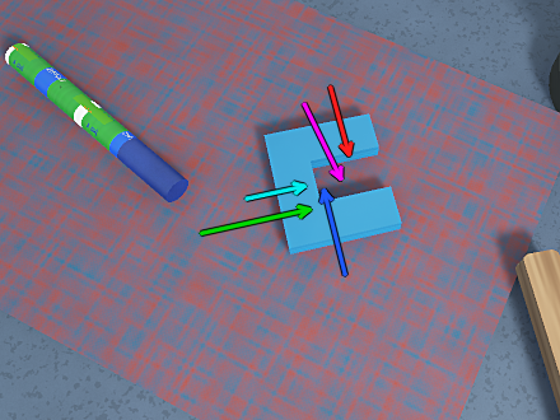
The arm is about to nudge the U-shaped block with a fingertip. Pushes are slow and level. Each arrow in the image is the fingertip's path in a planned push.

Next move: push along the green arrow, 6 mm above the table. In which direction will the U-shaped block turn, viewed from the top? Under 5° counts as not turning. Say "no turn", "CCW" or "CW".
CCW
